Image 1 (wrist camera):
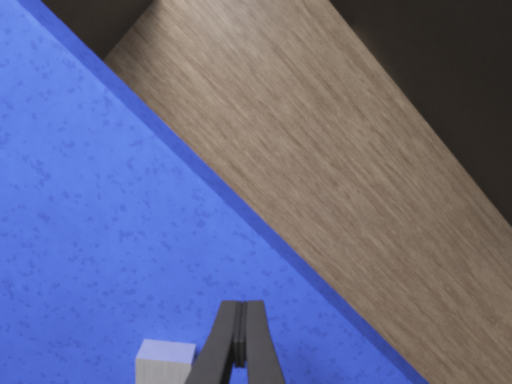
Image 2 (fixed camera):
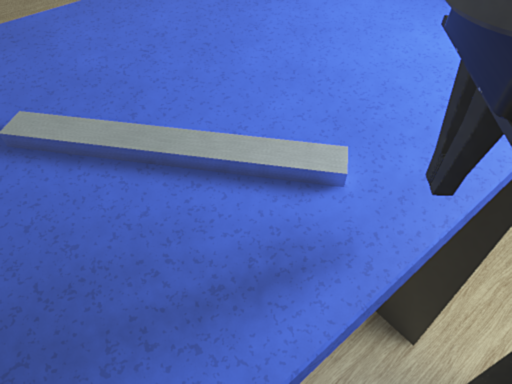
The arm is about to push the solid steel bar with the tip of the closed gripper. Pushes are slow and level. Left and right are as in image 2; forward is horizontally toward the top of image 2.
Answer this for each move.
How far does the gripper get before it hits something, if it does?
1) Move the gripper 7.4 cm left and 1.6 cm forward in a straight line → All the way
